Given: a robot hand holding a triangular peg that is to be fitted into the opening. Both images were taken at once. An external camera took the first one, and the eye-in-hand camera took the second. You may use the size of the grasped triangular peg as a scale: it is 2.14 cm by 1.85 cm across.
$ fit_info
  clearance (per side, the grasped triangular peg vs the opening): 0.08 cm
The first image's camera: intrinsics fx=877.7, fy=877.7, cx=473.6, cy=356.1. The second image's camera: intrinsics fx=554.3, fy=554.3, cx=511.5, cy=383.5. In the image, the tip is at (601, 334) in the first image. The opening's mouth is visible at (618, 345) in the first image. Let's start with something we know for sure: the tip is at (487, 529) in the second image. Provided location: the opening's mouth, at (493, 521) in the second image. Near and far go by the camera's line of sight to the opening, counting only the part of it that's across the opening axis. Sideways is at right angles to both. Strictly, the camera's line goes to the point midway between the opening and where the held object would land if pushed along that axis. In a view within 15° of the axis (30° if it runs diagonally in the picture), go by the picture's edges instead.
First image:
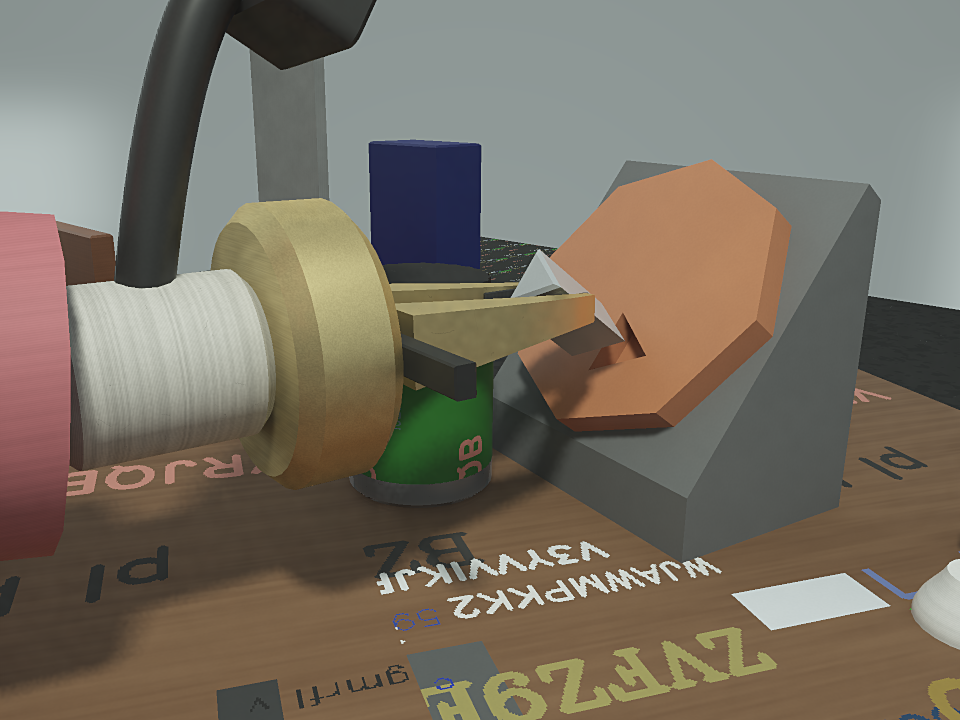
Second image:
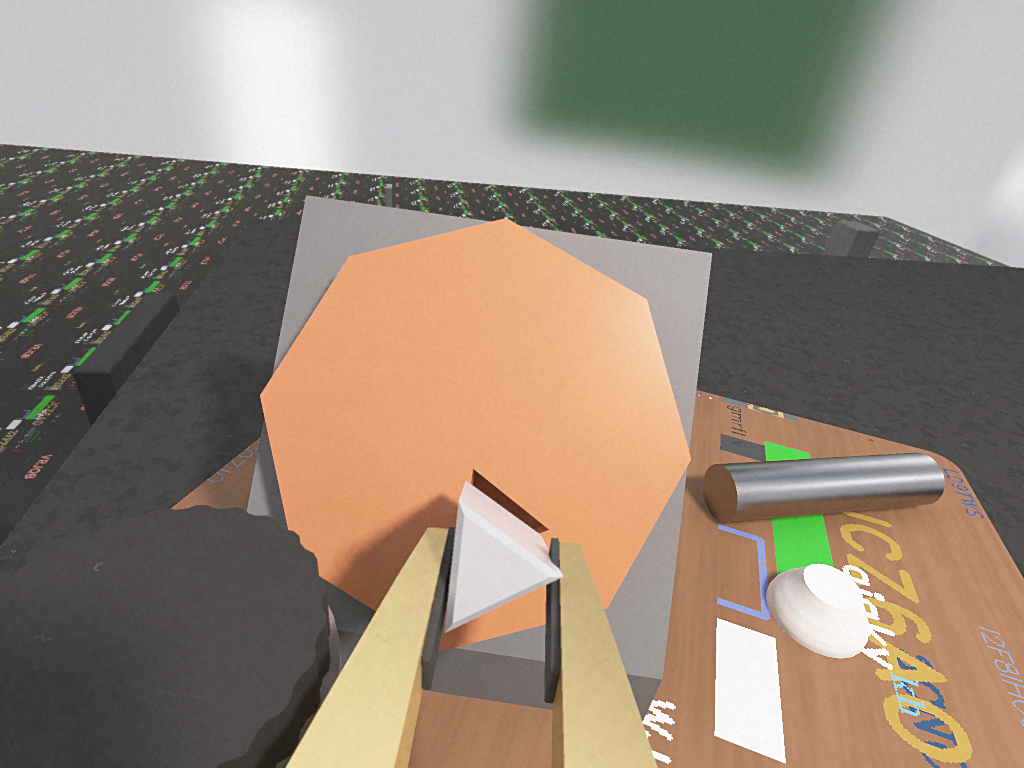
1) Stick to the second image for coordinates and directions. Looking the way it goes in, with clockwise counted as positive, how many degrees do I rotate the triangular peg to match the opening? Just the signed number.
+3
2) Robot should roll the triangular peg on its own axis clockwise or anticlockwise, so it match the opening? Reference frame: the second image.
clockwise
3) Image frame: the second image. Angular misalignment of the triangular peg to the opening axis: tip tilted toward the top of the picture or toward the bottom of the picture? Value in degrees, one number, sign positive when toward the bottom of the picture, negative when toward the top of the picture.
-1
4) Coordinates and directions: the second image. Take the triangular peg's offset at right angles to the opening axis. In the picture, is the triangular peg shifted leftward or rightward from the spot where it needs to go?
It's shifted leftward.
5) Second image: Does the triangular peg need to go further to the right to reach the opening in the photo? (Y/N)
Y
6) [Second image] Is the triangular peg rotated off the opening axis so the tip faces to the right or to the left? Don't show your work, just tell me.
left
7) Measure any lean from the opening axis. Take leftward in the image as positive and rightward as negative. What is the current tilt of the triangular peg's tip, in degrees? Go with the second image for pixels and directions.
3°
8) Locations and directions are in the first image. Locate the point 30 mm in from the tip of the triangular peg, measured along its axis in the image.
(549, 291)
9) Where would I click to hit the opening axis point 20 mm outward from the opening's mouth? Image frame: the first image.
(583, 317)
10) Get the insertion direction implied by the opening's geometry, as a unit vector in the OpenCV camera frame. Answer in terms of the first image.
[0.67, 0.46, 0.58]
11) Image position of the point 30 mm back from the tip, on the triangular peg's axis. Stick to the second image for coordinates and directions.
(488, 559)
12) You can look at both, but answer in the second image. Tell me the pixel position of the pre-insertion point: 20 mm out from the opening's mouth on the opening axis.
(490, 535)
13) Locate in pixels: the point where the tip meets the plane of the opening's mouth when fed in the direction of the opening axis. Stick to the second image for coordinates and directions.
(488, 523)
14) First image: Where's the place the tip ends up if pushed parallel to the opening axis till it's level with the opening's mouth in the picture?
(615, 346)
